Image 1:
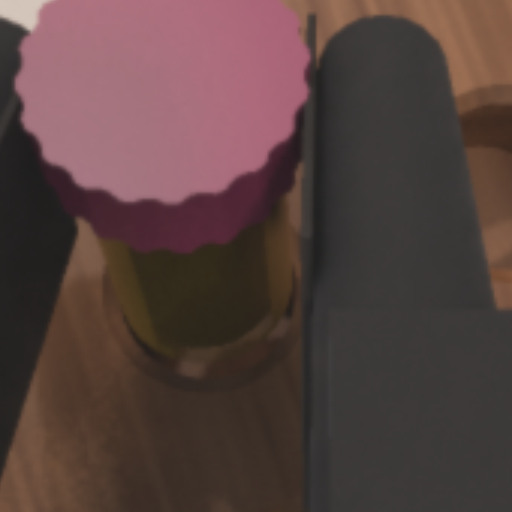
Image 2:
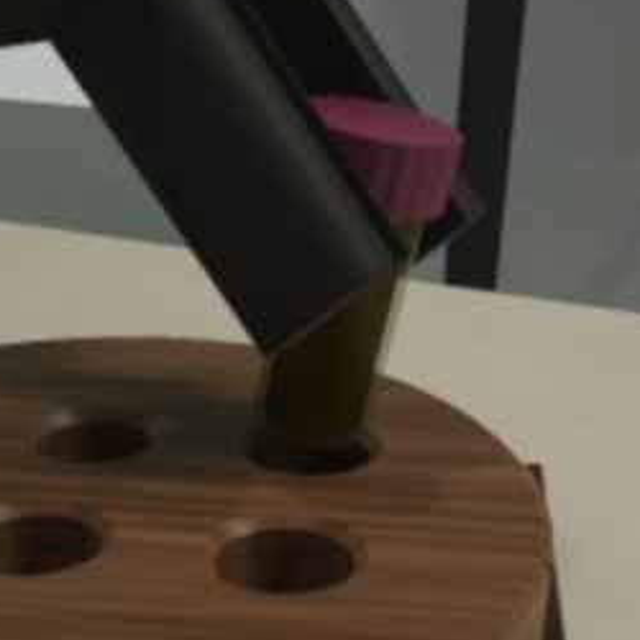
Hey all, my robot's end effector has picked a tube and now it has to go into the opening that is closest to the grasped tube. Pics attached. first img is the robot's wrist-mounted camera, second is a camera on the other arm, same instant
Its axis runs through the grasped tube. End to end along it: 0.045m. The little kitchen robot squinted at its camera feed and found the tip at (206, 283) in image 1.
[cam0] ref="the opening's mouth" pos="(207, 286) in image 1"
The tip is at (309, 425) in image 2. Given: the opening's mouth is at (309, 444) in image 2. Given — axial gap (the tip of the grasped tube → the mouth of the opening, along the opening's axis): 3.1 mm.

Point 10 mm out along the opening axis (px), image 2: (311, 383)
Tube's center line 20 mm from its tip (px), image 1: (190, 204)
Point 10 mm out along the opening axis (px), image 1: (204, 268)
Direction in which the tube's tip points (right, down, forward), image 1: [0.00, 0.45, 0.89]
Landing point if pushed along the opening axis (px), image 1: (207, 288)
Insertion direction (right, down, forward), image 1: [-0.04, 0.27, 0.96]
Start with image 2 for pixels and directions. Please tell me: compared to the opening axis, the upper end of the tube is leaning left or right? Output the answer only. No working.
Right
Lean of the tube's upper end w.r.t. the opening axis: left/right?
Right
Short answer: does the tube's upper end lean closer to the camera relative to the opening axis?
Yes
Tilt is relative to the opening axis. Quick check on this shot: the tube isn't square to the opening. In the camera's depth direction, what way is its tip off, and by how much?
Away from the camera, 2°
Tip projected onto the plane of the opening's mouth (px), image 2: (308, 444)
